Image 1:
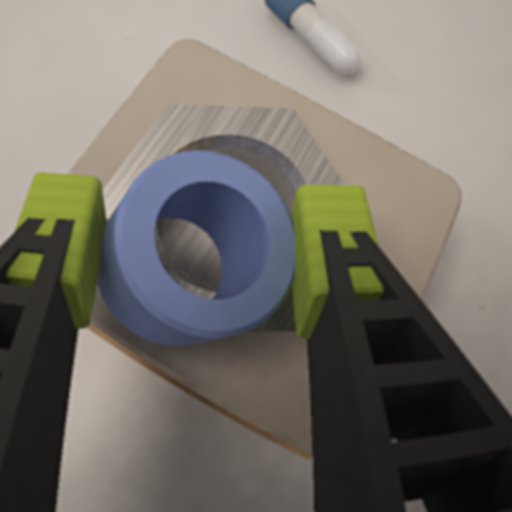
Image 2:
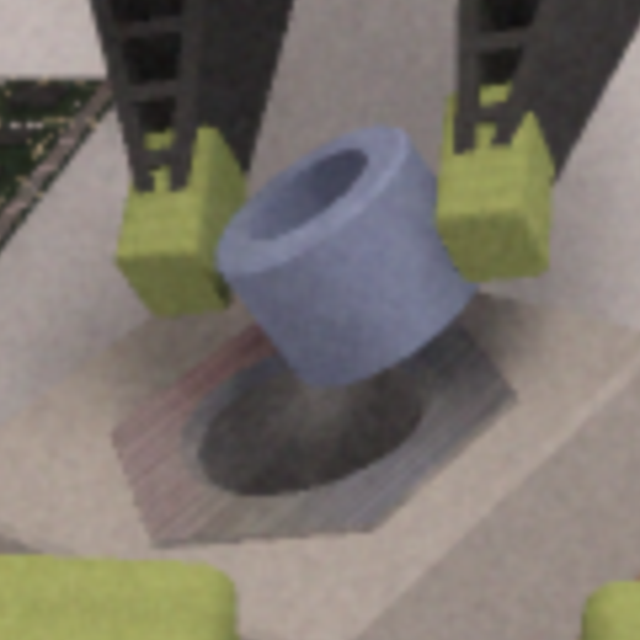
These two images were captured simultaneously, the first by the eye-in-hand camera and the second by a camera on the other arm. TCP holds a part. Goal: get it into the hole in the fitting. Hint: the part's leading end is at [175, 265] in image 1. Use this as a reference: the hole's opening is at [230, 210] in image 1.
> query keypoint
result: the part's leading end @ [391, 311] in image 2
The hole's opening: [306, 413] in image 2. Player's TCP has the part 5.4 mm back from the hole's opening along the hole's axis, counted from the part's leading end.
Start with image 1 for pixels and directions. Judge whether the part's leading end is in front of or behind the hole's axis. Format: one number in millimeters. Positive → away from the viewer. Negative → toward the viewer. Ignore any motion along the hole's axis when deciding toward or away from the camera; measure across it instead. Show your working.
Image 1: leading end at [175, 265], hole at [230, 210]
Image 2: leading end at [391, 311], hole at [306, 413]
Let g be the gap along the axis, d the offset away from image 1's camera, and s the offset to the right in image 1
s ≈ -8.8 mm
In image 1 it looks -11.2 mm out along the axis: 0.32 g + 0.94 d + 0.13 s = -11.2
In image 2 it looks 8.5 mm out along the axis: 0.85 g - 0.47 d + 0.23 s = 8.5
Solving: g = 5.4 mm, d = -12.6 mm
Answer: -12.6

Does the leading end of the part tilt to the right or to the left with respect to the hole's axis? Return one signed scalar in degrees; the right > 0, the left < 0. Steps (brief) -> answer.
Leading end at [175, 265]
10 mm back along its center line: [194, 252]
If it were straight, that would be at [173, 251]
The difference has a component of 21.1 px to the right
At about 6.67 px/mm, that's 21.1 / 6.67 = 3.2 mm
Its rear end leans asin(3.2 / 10) = 19° that way, so its leading end points to the left
Answer: -19

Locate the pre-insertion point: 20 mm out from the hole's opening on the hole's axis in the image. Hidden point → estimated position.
[239, 168]

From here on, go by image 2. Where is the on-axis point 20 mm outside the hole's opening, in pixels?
[259, 270]

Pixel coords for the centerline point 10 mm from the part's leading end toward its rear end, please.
[345, 248]

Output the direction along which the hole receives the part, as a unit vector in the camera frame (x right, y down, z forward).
[0.24, 0.84, 0.49]

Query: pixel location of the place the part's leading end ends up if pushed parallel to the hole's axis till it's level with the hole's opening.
[402, 348]

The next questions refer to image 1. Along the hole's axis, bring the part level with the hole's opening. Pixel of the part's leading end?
[175, 272]

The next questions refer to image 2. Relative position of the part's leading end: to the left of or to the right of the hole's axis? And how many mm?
13.2 mm right

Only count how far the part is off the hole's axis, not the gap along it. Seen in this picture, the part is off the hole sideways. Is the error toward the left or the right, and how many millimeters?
Toward the right, 13.2 mm
